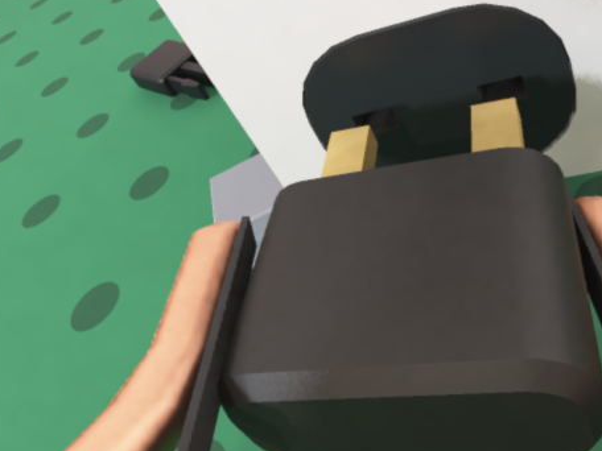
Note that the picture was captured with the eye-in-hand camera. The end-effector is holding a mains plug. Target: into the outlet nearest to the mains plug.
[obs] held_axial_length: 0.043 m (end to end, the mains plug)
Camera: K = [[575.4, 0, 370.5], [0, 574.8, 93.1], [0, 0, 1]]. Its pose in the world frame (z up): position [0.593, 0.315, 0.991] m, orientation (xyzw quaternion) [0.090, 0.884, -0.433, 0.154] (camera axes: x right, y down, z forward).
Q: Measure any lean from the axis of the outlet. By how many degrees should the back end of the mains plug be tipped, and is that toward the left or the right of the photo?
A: 3°, toward the right.

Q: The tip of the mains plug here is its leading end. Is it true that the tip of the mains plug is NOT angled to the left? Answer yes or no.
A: yes

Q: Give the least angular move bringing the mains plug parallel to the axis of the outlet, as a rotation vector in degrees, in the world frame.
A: [-1, 0, 3]

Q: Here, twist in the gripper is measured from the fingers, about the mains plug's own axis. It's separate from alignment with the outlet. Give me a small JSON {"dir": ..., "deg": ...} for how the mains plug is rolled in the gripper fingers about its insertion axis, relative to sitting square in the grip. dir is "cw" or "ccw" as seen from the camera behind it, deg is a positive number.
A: {"dir": "ccw", "deg": 15}

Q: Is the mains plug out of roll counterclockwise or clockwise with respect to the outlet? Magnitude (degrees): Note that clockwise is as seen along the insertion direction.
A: Clockwise, 1°

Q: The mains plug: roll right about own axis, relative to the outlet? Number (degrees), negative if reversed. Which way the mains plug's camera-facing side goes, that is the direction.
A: 1

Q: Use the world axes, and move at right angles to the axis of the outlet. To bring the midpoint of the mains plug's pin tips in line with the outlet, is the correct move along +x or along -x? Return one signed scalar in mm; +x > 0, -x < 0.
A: -1

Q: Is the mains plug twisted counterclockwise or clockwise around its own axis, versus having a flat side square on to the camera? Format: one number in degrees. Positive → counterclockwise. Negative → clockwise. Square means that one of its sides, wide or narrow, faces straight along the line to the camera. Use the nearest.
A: 20

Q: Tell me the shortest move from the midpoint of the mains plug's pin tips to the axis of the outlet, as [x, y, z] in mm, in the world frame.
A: [-1.0, 0.1, -5.5]

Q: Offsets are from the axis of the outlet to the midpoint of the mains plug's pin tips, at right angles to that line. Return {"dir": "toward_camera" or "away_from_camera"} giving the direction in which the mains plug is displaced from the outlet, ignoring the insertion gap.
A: {"dir": "toward_camera"}

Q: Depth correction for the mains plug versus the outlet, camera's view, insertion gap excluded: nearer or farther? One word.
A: farther

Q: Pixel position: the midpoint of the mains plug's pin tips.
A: (422, 123)

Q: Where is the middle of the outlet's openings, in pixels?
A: (437, 107)

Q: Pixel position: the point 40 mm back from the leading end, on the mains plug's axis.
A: (403, 397)

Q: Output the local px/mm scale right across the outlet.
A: 6.0

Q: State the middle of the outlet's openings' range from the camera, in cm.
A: 9.8 cm

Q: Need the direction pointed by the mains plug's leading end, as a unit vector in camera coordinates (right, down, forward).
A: [0.12, -0.63, 0.77]

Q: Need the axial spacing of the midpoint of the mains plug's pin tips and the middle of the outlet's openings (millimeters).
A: 9 mm

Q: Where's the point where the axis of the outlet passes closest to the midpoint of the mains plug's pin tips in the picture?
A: (439, 146)

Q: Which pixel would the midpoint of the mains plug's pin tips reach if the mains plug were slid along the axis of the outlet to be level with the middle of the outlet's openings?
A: (422, 84)

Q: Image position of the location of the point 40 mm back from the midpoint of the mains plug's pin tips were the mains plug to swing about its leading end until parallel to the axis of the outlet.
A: (427, 399)
